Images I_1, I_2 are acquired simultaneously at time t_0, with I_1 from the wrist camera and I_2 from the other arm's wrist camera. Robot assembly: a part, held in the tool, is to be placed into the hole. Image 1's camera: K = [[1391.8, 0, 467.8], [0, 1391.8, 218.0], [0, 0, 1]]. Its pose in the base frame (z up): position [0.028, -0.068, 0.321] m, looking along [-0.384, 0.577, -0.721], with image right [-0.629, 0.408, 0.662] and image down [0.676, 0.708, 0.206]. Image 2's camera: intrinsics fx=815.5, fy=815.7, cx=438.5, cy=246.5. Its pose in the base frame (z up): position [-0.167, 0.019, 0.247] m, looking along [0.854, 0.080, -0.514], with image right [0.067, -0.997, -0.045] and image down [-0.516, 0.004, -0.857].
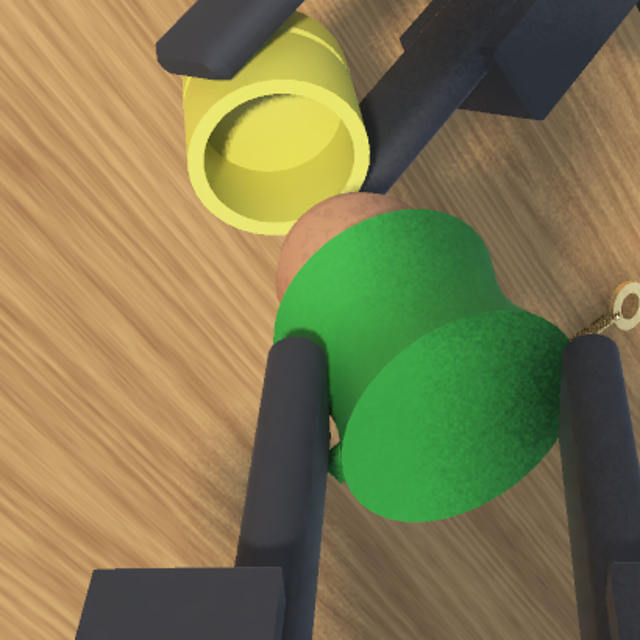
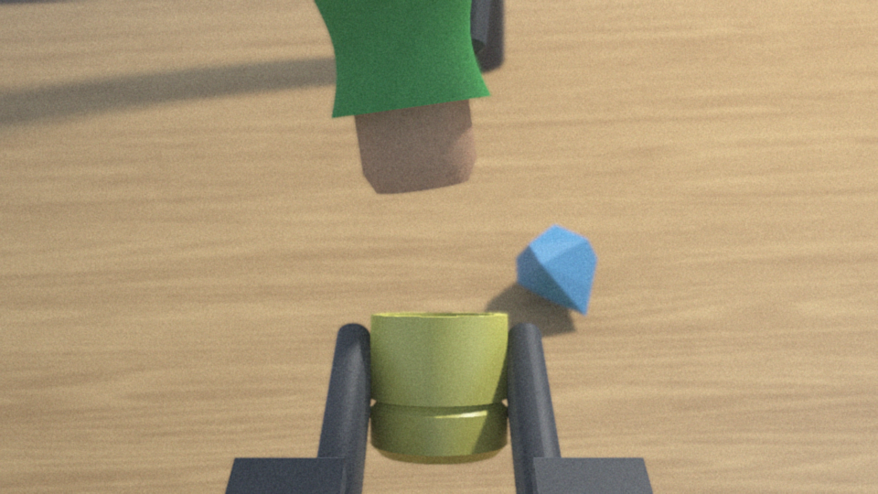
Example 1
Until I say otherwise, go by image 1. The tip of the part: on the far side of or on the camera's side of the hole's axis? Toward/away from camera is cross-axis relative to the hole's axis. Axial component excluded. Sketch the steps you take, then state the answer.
Image 1: tip at (342, 249), hole at (279, 159)
Image 2: tip at (422, 186), hole at (439, 314)
Let g be the gap along the axis, d the offset away from image 1's camera, and s the offset to the right in image 1
s ≈ 6.1 mm
In image 1 it looks 13.1 mm out along the axis: 0.52 g + 0.85 d - 0.02 s = 13.1
In image 2 it looks 24.1 mm out along the axis: 1.0 g + 0.01 d - 0.03 s = 24.1
Solving: g = 24.3 mm, d = 0.7 mm
Answer: Far side
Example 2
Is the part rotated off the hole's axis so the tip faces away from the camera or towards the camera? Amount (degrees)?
Towards, 2°
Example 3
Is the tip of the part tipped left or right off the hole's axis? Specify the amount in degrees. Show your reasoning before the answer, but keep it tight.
Tip at (342, 249)
30 mm back along its center line: (439, 385)
If it were straight, that would be at (375, 396)
The difference has a component of 65.8 px right
At about 8.62 px/mm, that's 65.8 / 8.62 = 7.6 mm
Its tail end leans asin(7.6 / 30) = 15° that way, so its tip points left
Answer: Left, 15°
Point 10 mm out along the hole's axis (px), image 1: (286, 196)
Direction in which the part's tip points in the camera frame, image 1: [-0.44, -0.51, 0.73]
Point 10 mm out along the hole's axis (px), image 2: (439, 262)
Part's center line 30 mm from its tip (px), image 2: (399, 23)
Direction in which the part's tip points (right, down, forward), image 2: [0.14, 0.98, 0.17]
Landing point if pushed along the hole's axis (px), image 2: (422, 315)
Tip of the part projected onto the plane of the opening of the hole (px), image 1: (321, 156)
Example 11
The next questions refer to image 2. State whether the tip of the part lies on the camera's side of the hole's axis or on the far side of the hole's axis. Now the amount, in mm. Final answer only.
Camera's side, 5.3 mm
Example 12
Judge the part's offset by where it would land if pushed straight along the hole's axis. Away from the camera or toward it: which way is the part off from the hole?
toward
